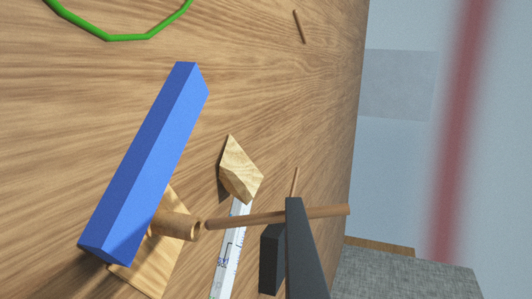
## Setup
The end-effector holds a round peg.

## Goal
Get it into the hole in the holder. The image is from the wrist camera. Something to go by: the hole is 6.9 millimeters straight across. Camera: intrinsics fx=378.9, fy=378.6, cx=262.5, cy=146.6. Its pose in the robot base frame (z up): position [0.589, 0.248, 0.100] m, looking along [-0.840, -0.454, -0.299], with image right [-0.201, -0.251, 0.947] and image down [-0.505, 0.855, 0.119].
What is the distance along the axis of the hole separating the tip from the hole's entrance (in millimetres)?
4.7
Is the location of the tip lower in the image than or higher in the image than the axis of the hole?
higher
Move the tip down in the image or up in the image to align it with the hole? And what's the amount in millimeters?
2.4 mm down
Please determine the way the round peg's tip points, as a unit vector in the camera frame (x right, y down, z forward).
[-0.99, 0.12, 0.02]
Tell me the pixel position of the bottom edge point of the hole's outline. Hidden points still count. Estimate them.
[195, 237]
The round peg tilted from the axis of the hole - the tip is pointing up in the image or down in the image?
down
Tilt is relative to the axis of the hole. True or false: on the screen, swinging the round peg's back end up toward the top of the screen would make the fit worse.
True
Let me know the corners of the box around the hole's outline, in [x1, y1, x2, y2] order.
[193, 221, 200, 237]
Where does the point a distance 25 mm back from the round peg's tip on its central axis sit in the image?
[260, 219]
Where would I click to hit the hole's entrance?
[197, 229]
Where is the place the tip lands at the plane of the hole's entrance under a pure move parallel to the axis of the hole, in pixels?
[195, 223]
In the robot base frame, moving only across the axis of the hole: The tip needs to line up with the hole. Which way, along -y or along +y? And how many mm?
1.4 mm +y
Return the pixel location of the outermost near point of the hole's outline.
[194, 228]
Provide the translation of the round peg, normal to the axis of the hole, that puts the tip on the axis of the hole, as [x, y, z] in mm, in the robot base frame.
[-4.2, 1.4, 0.0]
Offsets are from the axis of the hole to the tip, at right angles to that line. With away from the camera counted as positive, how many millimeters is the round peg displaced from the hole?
-3.7 mm
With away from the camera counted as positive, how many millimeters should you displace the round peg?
3.7 mm
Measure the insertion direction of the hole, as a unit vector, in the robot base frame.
[0.00, 0.00, -1.00]
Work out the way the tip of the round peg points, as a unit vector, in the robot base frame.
[0.13, 0.34, -0.93]
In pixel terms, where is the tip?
[204, 225]
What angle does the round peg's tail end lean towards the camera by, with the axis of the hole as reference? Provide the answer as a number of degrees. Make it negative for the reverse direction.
-13
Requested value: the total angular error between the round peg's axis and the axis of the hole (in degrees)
21
